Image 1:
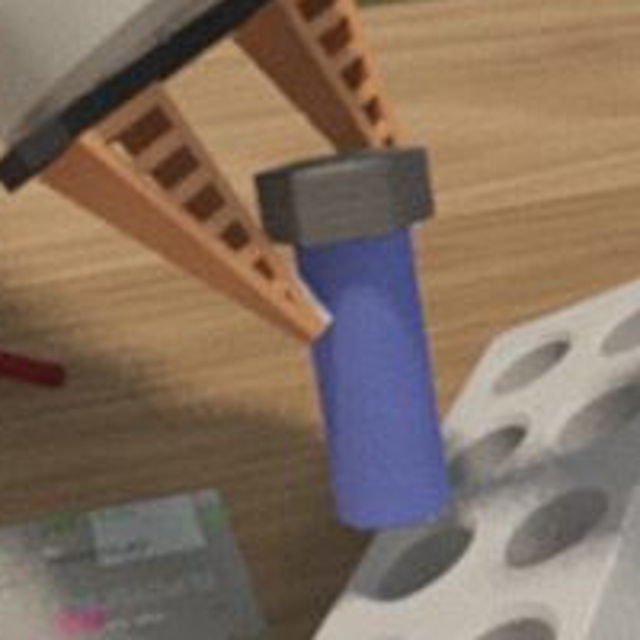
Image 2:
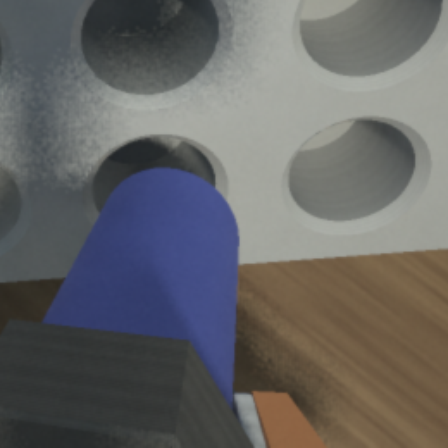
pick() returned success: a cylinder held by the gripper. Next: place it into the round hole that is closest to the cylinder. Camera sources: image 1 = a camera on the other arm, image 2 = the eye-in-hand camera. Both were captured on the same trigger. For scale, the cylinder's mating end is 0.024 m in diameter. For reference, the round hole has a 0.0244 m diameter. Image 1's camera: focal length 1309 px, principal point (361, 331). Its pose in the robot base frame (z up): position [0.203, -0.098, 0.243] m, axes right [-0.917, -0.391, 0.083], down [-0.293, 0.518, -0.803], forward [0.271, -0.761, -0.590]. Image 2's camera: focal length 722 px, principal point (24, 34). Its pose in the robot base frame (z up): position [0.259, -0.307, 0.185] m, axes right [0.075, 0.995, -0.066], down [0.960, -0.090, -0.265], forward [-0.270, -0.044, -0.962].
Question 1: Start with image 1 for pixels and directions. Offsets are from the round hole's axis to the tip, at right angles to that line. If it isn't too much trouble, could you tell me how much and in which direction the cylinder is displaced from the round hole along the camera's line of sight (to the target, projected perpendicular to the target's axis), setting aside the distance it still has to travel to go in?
1.8 mm toward the camera

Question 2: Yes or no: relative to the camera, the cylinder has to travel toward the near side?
No

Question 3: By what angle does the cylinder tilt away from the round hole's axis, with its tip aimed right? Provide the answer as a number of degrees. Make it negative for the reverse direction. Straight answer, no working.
-25

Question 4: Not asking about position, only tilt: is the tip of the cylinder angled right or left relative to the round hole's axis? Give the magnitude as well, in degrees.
Left, 25 degrees
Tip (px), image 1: (395, 509)
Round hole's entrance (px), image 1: (420, 557)
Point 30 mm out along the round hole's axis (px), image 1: (343, 448)
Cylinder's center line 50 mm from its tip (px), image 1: (357, 277)
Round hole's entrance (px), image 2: (155, 194)
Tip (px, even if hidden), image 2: (168, 231)
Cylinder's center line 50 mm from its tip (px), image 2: (119, 408)
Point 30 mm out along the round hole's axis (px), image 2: (186, 316)
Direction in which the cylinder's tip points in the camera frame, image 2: [0.30, -0.14, 0.94]
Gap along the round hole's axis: 12.9 mm
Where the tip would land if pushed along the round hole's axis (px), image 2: (156, 185)
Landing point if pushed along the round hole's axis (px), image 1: (428, 555)

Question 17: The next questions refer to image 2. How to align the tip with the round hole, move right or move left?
Left

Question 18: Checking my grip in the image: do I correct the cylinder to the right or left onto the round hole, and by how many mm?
Left, 0.7 mm

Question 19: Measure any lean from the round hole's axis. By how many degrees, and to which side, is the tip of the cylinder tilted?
12° to the right

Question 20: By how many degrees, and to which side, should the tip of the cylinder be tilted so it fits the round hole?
12° to the left
